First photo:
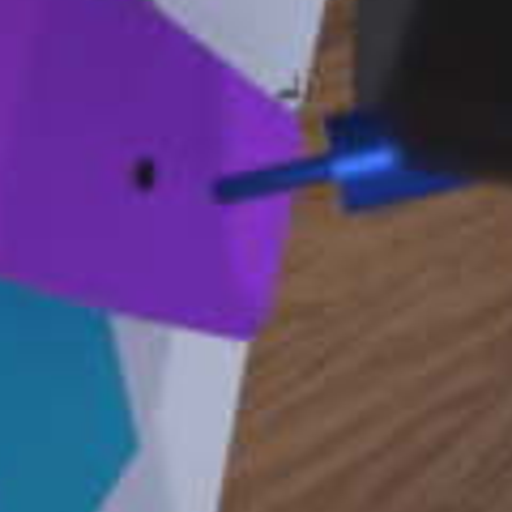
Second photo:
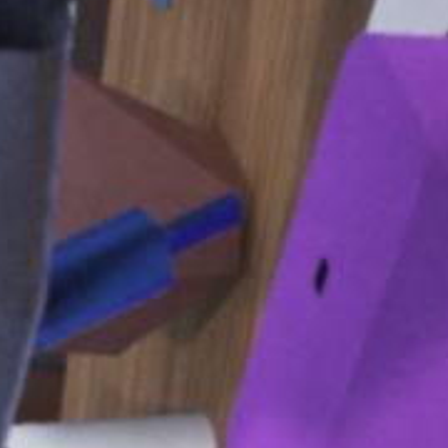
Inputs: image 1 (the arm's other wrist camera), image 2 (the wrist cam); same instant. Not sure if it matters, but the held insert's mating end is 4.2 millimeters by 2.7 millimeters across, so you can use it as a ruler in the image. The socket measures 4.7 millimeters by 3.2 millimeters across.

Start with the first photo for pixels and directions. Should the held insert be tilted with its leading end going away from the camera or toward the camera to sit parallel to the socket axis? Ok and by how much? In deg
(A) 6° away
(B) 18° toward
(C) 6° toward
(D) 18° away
D

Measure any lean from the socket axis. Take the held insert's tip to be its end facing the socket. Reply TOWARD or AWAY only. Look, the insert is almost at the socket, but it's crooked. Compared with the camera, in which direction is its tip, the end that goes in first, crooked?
TOWARD

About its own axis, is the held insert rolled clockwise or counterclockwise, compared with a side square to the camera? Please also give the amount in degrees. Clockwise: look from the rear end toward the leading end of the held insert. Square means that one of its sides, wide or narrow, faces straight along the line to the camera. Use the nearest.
Unclear from this view: somewhere between 22° clockwise and 26° counterclockwise. A closer look or another angle would help.

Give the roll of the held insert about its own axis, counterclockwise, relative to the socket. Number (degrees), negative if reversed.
3

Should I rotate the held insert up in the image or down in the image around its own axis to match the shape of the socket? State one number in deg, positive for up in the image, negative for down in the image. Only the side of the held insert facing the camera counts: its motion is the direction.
3

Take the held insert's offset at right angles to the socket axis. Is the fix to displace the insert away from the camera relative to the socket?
Yes

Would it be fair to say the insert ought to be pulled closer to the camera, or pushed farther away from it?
pushed

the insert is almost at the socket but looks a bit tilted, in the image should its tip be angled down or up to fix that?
its tip should be angled up.

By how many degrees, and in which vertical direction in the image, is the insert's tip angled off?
23° down
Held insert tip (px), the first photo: (214, 193)
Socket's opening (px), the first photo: (145, 174)
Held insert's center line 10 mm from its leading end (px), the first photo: (308, 171)
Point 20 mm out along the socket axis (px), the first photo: (309, 205)
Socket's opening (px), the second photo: (321, 276)
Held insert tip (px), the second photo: (235, 207)
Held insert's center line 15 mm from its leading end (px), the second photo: (132, 256)
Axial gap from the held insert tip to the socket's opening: 12.8 mm
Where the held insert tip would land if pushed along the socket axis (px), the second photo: (336, 212)
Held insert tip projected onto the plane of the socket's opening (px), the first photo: (108, 173)
